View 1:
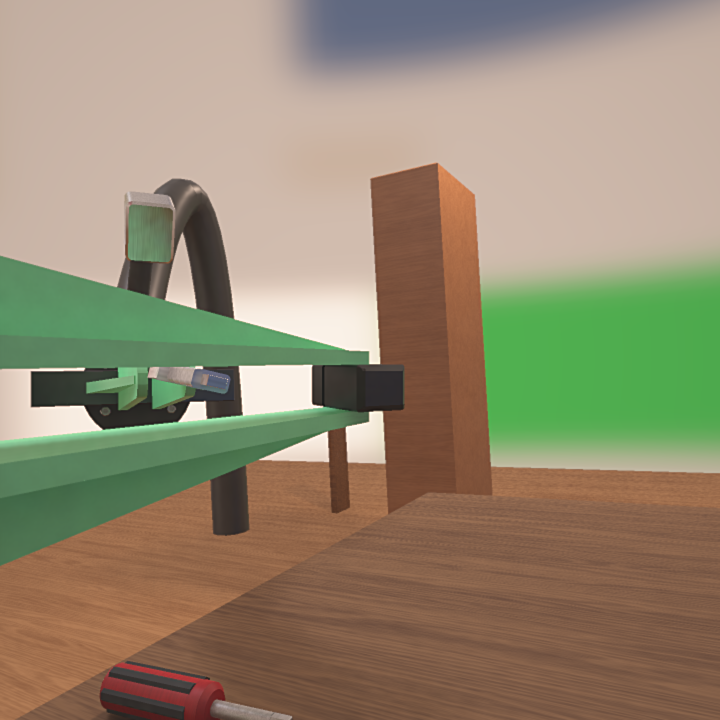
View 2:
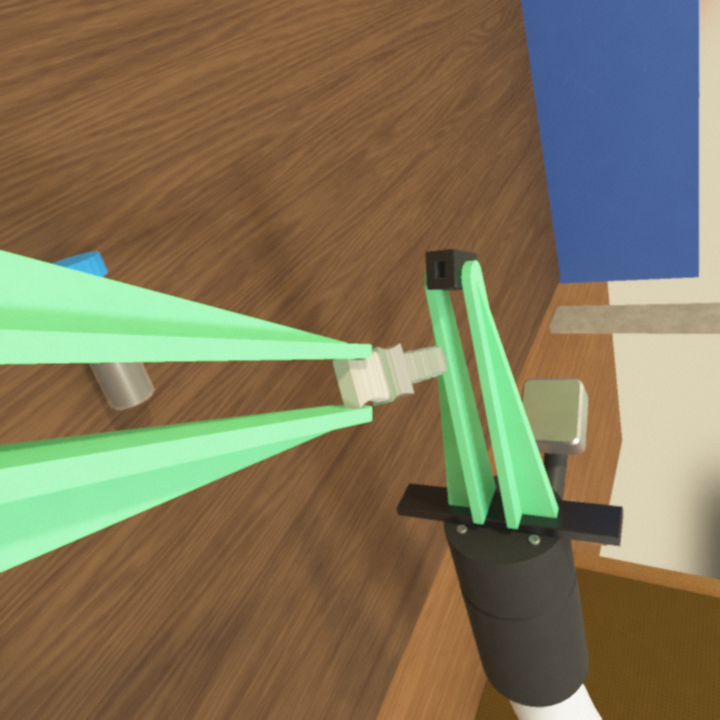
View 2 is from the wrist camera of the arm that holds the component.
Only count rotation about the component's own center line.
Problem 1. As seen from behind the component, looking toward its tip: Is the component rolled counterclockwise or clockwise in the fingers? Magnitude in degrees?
Counterclockwise, 14.1°
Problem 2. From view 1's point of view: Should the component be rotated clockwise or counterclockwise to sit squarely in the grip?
Counterclockwise
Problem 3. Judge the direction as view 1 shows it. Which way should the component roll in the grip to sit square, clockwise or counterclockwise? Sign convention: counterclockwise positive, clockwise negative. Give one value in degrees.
14.1
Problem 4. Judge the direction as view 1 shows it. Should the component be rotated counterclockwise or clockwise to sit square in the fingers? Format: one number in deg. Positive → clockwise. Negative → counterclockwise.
-14.1
